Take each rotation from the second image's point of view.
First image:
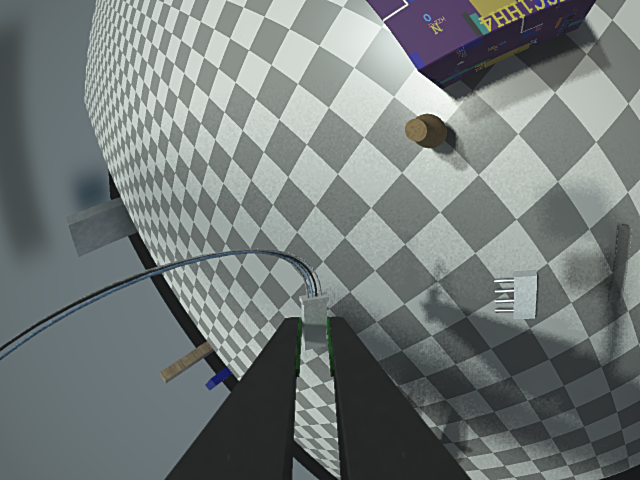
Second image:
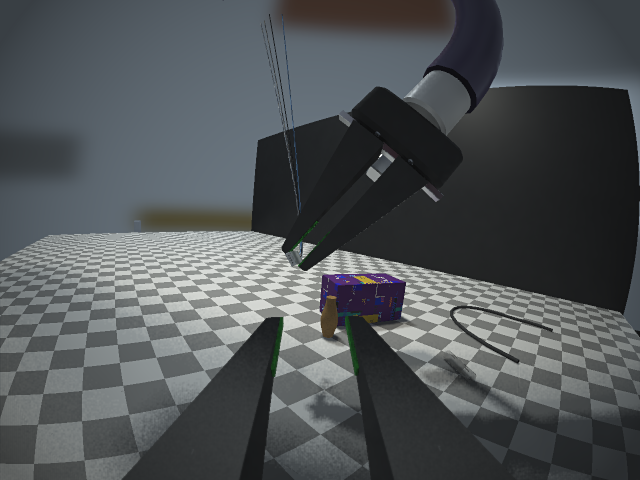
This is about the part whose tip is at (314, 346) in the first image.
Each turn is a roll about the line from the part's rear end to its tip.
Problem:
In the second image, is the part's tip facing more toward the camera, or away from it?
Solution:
Toward
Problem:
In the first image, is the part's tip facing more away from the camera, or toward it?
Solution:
Away
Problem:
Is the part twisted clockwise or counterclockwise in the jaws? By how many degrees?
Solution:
Clockwise, 18°
